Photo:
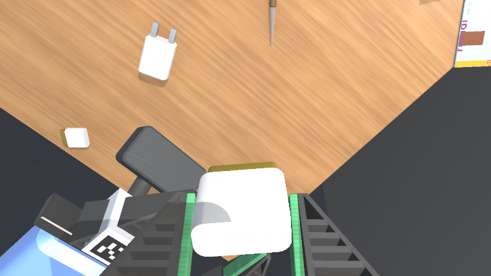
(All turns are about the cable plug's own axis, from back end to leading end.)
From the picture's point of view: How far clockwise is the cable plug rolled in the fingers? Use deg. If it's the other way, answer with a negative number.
-6
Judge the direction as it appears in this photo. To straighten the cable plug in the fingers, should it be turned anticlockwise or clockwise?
clockwise
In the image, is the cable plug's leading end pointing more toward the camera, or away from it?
away
